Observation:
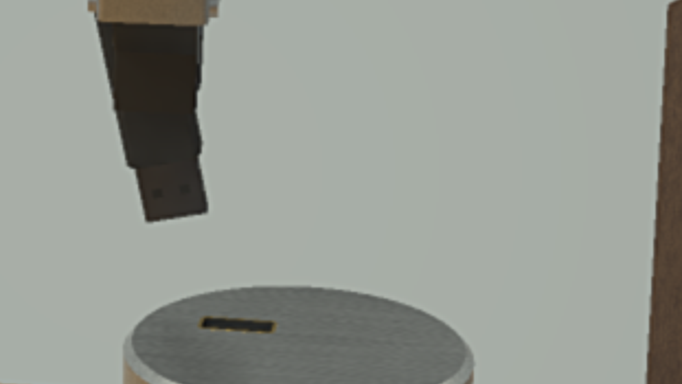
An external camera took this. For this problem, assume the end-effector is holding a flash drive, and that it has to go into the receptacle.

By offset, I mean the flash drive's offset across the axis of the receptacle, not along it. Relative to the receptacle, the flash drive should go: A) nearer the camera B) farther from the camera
A

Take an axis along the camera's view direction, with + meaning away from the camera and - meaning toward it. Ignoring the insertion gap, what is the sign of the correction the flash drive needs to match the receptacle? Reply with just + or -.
-

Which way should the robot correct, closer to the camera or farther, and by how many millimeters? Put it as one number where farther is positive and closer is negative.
-21.6 mm

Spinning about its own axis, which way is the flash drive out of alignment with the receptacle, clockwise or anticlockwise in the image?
It's out anticlockwise.

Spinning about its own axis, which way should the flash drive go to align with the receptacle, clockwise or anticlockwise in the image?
It should go clockwise.

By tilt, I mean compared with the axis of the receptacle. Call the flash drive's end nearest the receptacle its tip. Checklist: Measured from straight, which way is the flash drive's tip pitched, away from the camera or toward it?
The tip is pitched 5° away from the camera.

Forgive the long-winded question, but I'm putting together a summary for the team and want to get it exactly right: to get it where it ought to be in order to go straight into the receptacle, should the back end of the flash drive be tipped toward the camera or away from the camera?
Away

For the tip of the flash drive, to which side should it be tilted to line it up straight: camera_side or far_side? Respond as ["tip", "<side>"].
["tip", "camera_side"]

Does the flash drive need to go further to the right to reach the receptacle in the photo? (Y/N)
Y

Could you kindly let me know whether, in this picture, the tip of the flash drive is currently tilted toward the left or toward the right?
The tip is tilted toward the right.
